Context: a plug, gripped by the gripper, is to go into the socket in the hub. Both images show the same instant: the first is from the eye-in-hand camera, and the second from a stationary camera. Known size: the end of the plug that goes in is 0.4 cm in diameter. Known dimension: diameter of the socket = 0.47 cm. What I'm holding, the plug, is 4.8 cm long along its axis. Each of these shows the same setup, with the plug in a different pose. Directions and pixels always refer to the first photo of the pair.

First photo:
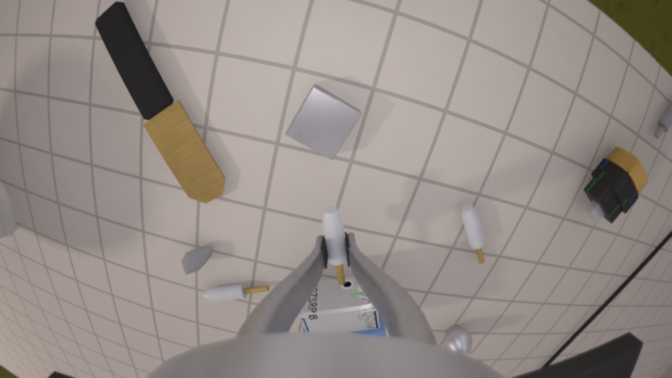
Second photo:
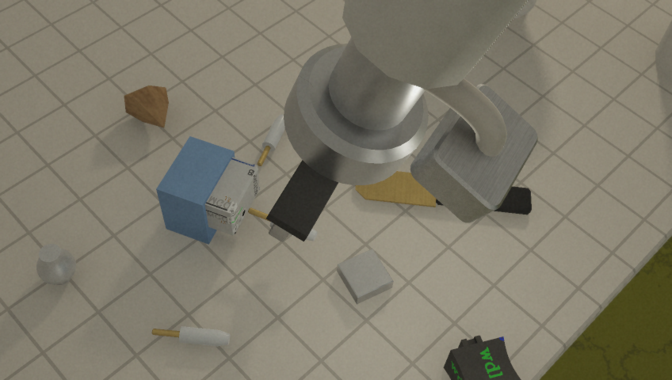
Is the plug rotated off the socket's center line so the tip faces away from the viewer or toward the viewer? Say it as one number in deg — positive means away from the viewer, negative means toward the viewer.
1
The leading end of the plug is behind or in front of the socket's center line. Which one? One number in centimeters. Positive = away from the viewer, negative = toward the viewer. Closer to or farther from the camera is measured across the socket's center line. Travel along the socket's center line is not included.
-0.1

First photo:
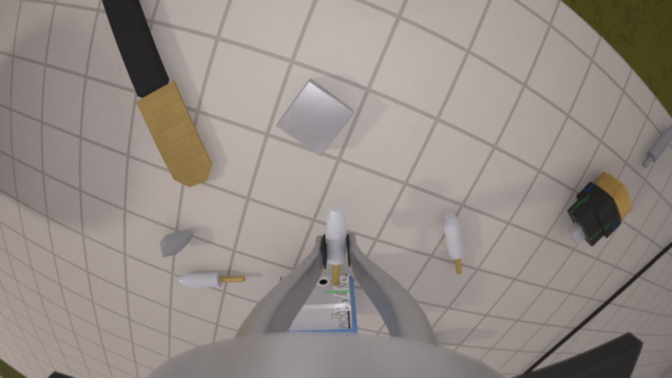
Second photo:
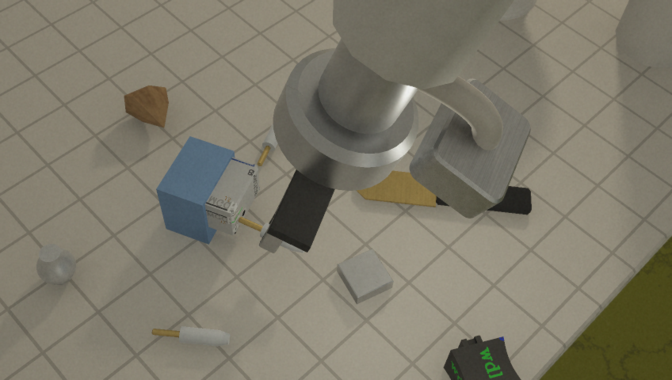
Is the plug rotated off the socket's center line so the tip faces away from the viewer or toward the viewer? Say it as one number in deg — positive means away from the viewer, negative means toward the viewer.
-1
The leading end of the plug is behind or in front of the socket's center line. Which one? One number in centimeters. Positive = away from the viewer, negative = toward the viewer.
-0.3
